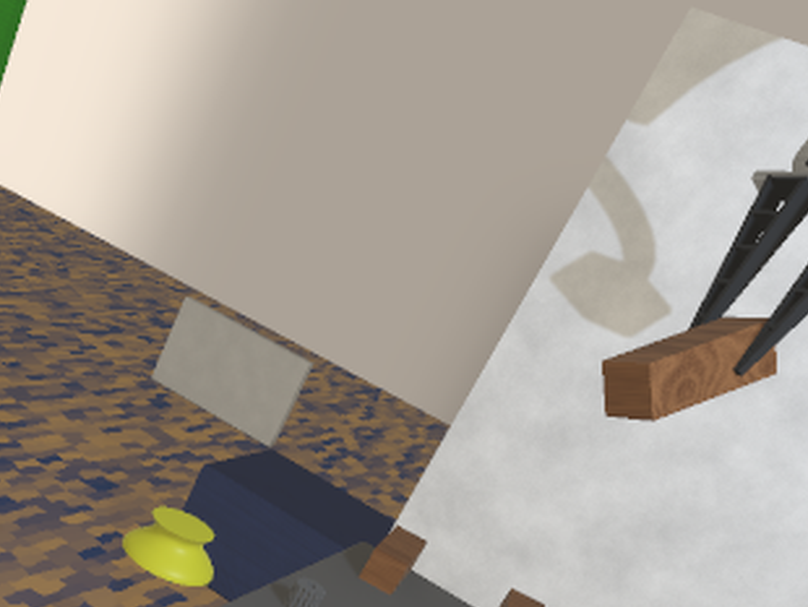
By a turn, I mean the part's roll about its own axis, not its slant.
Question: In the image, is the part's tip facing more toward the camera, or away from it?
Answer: toward
